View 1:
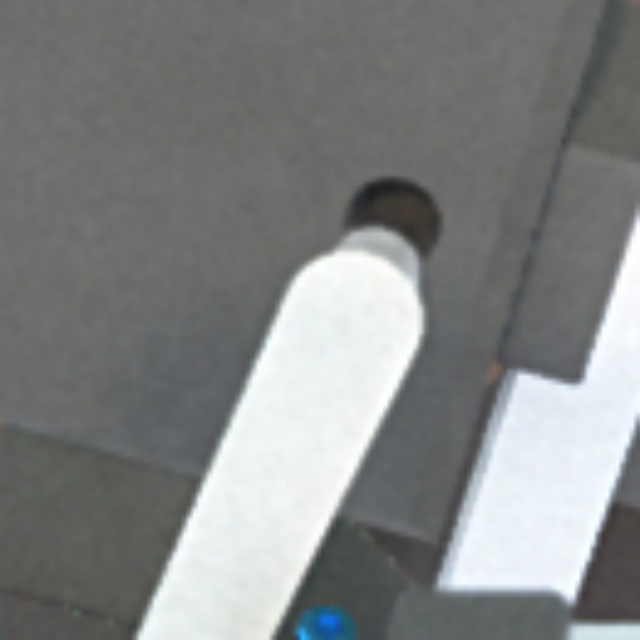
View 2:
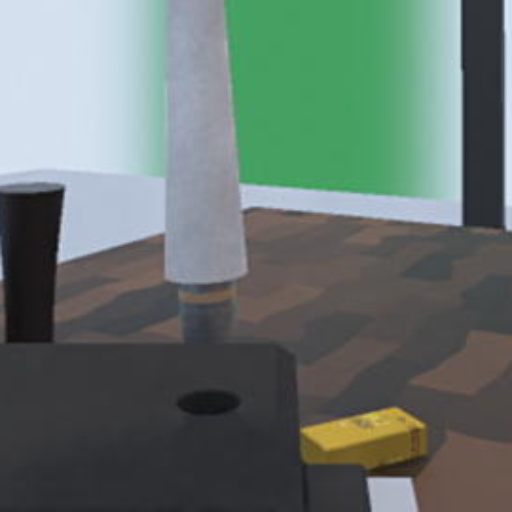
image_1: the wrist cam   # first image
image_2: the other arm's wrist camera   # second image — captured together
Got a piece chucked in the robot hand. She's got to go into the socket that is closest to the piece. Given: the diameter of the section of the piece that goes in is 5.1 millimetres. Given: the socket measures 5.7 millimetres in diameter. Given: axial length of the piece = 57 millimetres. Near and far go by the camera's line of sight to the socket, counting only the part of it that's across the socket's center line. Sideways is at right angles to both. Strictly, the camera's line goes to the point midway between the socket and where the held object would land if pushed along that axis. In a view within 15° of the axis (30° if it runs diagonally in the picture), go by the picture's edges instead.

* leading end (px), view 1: (375, 270)
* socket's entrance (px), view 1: (392, 224)
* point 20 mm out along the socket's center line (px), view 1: (326, 405)
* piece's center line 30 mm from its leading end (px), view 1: (226, 588)
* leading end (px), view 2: (208, 337)
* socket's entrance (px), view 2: (208, 401)
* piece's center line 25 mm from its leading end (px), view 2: (197, 61)
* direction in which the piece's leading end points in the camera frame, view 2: [0.04, 1.00, -0.02]
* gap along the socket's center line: 5.8 mm
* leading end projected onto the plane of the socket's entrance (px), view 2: (208, 401)
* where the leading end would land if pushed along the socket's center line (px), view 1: (392, 223)

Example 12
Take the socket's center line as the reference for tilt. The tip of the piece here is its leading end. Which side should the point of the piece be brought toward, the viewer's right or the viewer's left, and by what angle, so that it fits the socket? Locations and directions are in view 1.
The viewer's left, 3°

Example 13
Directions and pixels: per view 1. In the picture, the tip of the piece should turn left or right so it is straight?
left
